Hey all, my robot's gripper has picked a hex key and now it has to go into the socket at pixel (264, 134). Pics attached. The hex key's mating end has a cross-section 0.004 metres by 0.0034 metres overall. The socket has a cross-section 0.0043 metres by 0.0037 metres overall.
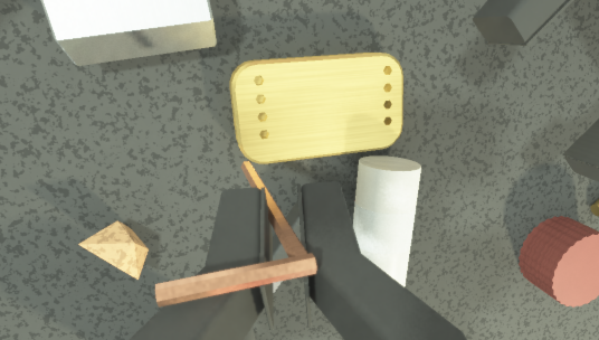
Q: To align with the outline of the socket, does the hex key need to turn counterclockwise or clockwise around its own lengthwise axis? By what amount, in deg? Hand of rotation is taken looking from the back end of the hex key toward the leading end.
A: Unclear from this view: probably between 23° clockwise and 6° counterclockwise. I'd look again from closer, or from another side.

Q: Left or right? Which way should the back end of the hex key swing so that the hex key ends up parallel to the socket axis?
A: Left

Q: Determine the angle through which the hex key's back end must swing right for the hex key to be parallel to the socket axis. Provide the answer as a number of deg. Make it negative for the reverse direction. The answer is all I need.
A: -2

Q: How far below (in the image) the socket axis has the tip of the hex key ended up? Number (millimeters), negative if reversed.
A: +4.1
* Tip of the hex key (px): [246, 166]
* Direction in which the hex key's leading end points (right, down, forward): [-0.31, -0.31, 0.90]
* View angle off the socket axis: 14°

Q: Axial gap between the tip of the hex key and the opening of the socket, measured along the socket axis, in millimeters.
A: Unclear when looking along the axis: probably 18 to 38 mm. A look from the side would settle it.
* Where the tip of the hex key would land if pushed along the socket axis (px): [237, 145]
